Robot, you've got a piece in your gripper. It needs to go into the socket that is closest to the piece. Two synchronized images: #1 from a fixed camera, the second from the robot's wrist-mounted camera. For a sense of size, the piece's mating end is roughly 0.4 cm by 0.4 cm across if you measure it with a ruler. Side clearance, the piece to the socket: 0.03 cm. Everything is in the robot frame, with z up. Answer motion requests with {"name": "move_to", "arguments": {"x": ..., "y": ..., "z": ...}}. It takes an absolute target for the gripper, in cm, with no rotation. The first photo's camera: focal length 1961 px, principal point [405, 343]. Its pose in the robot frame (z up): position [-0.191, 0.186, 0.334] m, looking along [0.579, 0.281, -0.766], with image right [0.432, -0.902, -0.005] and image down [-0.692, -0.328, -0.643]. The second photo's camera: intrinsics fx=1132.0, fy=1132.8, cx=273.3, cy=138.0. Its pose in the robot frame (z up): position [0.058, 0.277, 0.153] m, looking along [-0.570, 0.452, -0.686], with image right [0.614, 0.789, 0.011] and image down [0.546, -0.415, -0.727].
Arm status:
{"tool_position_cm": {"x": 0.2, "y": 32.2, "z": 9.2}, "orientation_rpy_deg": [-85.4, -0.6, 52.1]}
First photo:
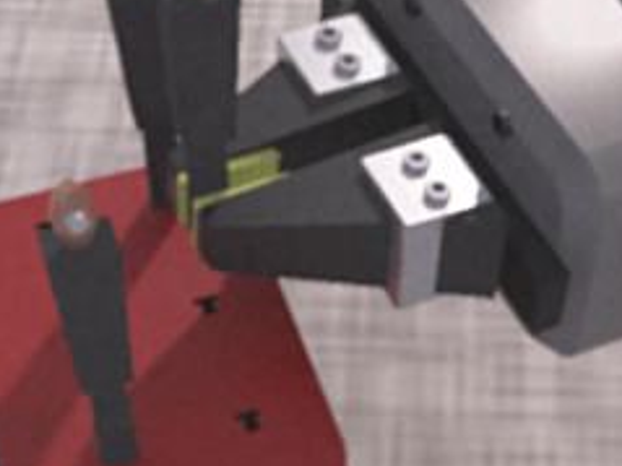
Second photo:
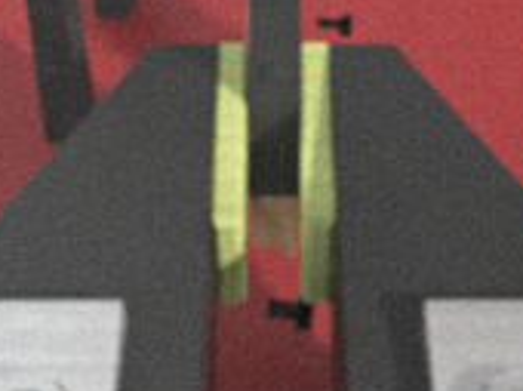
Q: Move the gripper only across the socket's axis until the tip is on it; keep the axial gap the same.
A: {"name": "move_to", "arguments": {"x": 0.2, "y": 32.4, "z": 9.2}}
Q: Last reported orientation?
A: [-85.4, -0.6, 52.1]
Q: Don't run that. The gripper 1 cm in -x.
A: {"name": "move_to", "arguments": {"x": -0.8, "y": 32.2, "z": 9.2}}
